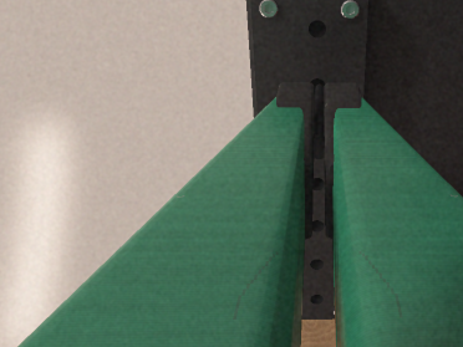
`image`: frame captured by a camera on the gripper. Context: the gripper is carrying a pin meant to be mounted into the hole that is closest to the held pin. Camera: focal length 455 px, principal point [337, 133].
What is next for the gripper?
It's lined up and straight, so push it straight in.
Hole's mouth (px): [317, 86]
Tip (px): [319, 84]
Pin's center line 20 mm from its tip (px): [319, 115]
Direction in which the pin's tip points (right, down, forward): [-0.03, -0.43, 0.90]
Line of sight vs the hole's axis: 20°

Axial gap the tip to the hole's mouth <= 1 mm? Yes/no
Yes
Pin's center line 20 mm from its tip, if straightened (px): [319, 115]
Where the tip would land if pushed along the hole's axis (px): [319, 84]
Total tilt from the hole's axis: 0°
